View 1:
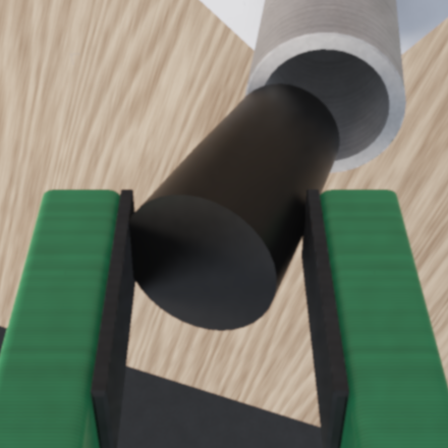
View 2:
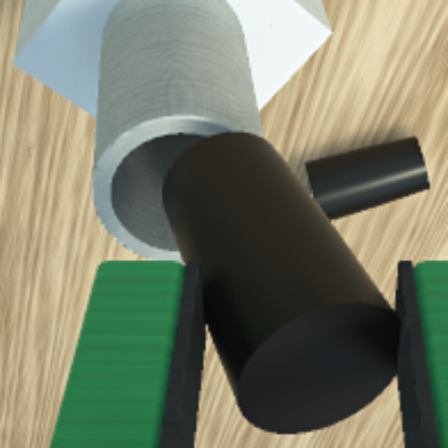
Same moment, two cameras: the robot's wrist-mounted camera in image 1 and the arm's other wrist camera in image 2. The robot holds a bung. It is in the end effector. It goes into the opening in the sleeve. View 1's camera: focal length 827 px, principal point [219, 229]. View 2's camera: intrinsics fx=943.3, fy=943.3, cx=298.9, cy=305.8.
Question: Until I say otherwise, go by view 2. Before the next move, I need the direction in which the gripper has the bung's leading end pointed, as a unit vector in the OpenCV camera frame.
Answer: [-0.36, -0.66, 0.66]

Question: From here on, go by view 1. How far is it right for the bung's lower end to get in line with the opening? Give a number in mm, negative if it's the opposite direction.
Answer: +6.8

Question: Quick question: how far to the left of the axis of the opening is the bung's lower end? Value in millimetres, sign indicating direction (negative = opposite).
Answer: +6.8

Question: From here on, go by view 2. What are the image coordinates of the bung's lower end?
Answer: [224, 186]

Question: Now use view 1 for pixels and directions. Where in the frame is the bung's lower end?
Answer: [285, 135]

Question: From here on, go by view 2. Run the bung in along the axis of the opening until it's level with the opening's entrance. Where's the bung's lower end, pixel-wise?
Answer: [222, 172]

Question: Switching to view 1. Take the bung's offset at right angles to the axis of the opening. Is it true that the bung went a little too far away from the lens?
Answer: Yes

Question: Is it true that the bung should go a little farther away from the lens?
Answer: No

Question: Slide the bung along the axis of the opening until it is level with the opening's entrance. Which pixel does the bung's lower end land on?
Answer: [286, 123]

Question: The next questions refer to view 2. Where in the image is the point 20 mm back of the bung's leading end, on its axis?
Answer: [265, 263]

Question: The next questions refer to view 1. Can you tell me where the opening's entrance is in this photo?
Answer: [324, 108]

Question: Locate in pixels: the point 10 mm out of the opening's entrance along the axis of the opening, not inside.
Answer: [322, 136]

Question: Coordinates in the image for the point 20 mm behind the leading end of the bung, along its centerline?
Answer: [249, 188]

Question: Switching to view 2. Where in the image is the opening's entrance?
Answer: [183, 195]

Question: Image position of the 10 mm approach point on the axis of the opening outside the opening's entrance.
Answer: [185, 231]

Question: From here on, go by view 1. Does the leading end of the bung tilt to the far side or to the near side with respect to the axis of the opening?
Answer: far side
